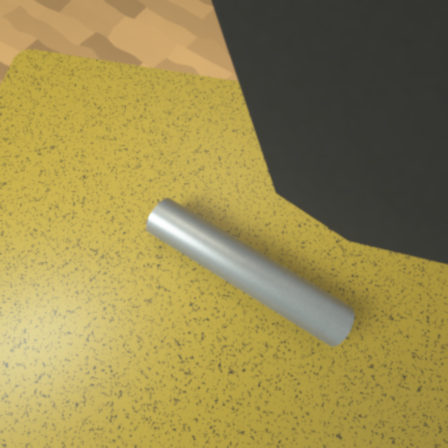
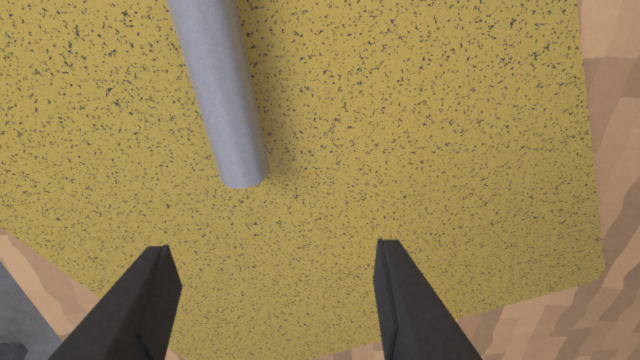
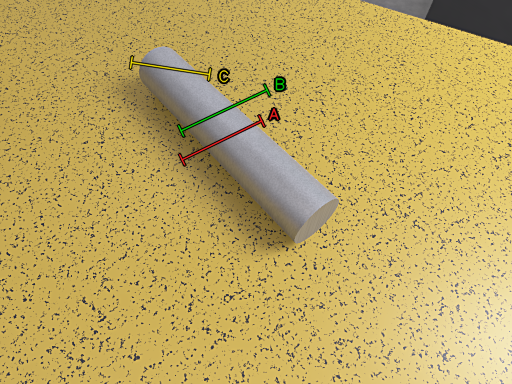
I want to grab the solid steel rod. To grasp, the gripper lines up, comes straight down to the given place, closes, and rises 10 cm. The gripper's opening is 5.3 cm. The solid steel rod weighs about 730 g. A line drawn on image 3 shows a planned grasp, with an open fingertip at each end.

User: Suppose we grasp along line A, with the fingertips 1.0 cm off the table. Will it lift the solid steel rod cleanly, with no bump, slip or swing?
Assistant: Yes.

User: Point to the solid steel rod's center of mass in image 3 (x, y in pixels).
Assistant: [226, 133]
